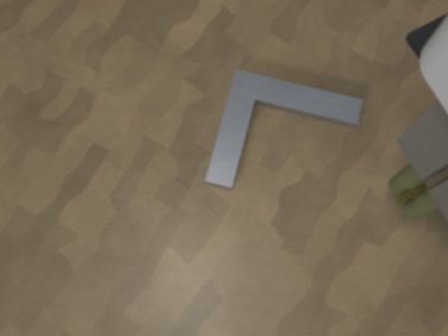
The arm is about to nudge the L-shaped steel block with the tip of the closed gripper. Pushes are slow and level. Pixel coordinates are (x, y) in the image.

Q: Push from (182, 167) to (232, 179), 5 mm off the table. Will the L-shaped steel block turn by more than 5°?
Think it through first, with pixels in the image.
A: In the image, it goes mostly right.
The center of mass is at (268, 116).
The push's line passes below the center of mass.
Pushing right, below the center of mass, turns it counterclockwise.
Answer: Yes
